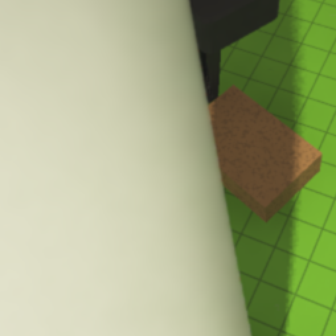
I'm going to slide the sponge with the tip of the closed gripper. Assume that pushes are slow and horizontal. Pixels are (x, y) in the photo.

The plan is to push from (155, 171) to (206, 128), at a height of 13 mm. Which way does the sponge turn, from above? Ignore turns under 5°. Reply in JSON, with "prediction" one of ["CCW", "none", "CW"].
{"prediction": "CW"}
